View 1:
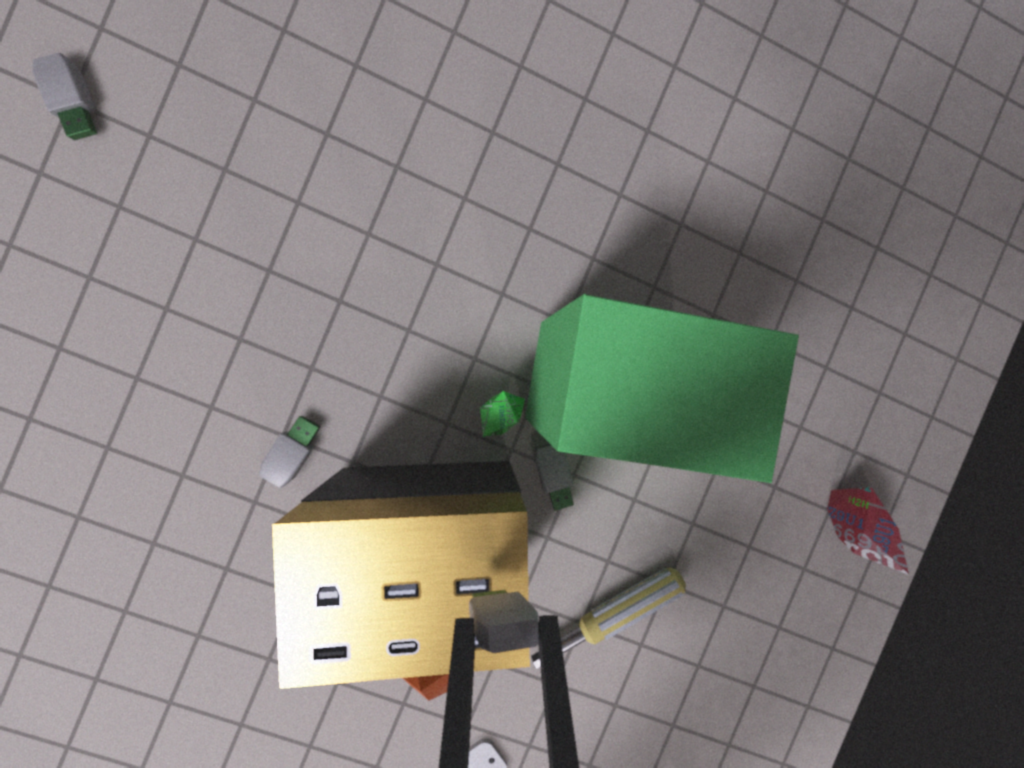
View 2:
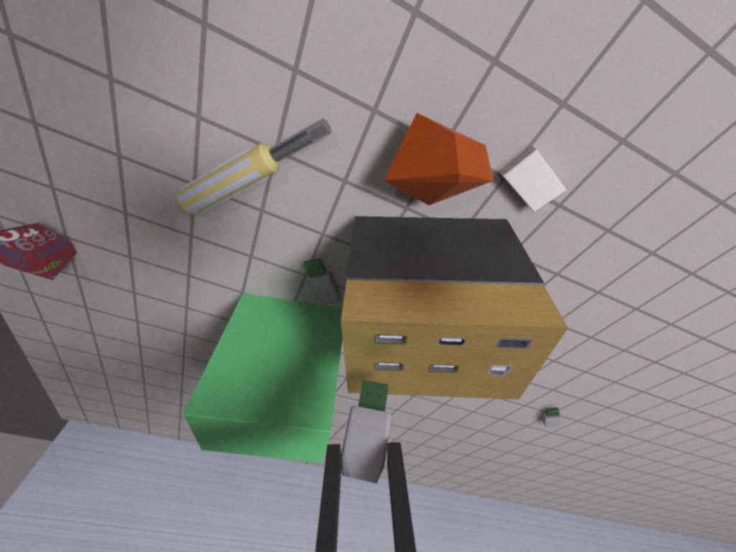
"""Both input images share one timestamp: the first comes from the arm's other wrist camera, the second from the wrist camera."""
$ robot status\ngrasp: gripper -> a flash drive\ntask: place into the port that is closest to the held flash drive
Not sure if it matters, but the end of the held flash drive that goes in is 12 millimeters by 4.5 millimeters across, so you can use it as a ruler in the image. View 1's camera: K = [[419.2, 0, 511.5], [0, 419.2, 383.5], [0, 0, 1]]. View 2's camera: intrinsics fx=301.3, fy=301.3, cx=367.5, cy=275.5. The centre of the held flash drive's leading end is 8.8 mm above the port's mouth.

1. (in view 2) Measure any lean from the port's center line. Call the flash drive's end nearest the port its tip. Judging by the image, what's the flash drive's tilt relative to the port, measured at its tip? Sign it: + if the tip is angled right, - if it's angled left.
9°
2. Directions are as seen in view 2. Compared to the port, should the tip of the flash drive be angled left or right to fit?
Left.
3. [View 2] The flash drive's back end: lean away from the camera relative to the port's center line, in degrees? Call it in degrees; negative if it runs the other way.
+14
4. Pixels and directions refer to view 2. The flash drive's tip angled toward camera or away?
toward
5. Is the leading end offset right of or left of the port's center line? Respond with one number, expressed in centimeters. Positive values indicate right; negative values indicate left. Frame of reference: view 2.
-0.60
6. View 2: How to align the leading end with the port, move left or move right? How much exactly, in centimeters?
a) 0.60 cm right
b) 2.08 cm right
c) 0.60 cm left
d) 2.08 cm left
a
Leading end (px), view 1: [489, 598]
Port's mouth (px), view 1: [472, 586]
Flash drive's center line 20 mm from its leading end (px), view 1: [500, 615]
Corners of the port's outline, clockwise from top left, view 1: [455, 580], [489, 578], [489, 592], [455, 594]
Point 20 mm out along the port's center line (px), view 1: [472, 618]
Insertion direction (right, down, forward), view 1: [-0.09, -0.04, 0.99]
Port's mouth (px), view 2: [388, 366]
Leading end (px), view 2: [376, 383]
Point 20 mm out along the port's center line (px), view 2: [389, 407]
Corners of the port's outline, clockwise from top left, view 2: [375, 363], [402, 364], [401, 370], [375, 369]
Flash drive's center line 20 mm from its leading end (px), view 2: [367, 430]
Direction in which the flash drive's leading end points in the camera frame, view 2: [0.19, -0.81, 0.55]
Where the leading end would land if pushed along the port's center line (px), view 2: [376, 366]
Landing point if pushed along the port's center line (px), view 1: [488, 585]
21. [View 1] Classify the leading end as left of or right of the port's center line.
Right
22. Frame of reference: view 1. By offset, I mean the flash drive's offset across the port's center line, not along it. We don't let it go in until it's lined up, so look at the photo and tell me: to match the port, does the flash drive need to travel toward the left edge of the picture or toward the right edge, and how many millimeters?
Toward the left edge, 6.0 mm
